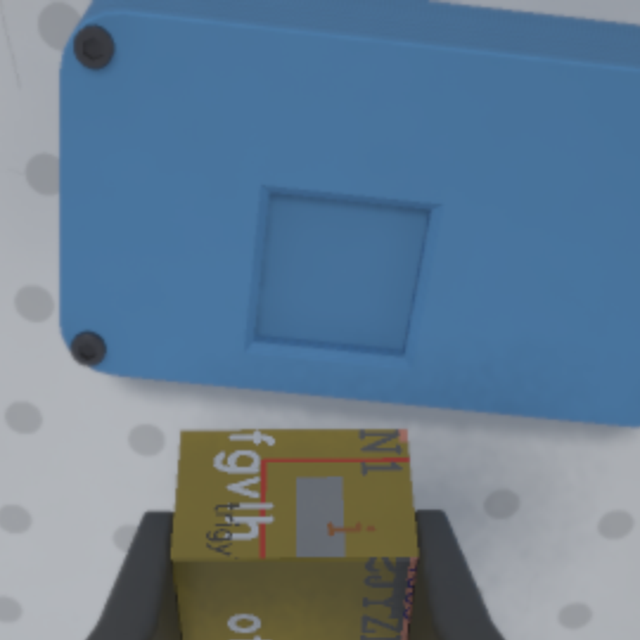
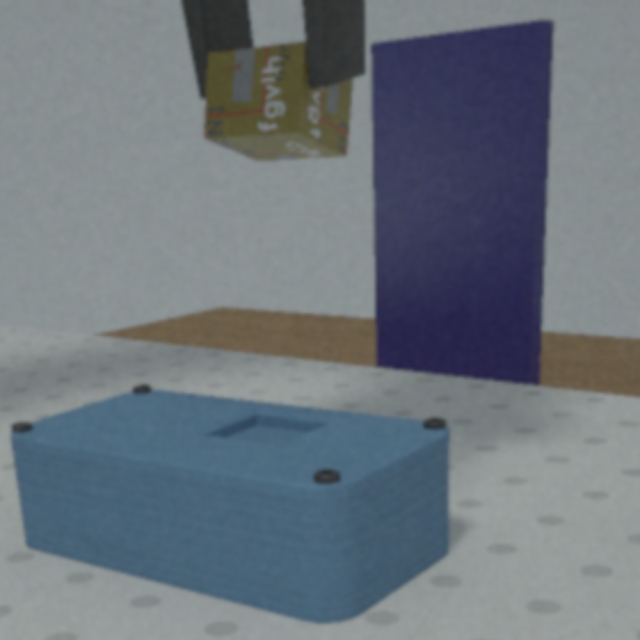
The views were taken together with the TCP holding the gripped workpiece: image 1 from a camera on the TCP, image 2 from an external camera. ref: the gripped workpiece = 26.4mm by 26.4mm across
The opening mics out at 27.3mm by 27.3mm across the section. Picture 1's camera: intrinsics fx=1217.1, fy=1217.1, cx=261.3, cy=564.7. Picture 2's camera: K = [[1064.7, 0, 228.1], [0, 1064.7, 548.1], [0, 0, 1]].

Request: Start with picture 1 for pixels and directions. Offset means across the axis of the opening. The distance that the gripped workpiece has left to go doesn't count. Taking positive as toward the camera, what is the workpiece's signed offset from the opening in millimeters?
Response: +1.4 mm
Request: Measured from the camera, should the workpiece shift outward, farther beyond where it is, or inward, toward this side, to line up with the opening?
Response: Outward
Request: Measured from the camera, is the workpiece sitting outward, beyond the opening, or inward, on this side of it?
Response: Inward
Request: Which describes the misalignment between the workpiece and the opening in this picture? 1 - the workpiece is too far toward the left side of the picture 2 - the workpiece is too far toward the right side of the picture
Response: 1
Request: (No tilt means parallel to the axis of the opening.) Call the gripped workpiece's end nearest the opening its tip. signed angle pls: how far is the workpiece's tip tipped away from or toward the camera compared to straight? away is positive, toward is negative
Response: -15°
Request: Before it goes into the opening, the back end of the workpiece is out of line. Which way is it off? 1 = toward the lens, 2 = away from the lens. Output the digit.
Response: 2
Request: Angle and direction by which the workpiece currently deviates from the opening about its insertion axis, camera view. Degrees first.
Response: 7° counterclockwise
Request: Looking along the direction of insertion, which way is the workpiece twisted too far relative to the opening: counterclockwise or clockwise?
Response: counterclockwise
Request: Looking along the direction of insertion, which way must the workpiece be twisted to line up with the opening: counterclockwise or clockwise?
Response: clockwise
